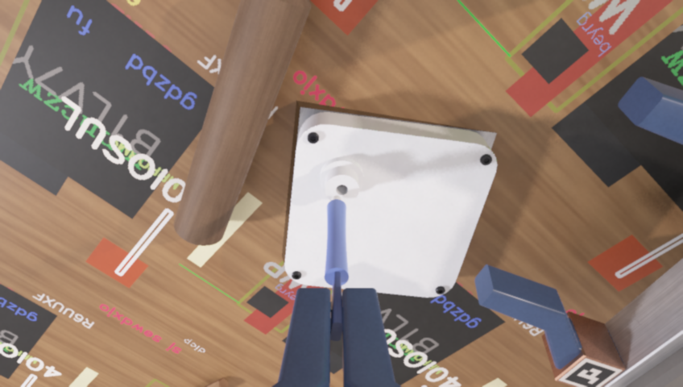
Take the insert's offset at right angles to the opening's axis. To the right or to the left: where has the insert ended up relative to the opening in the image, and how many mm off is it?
To the left, 2.0 mm
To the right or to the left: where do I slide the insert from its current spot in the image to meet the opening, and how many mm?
To the right, 2.0 mm
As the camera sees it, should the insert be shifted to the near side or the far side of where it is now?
the near side
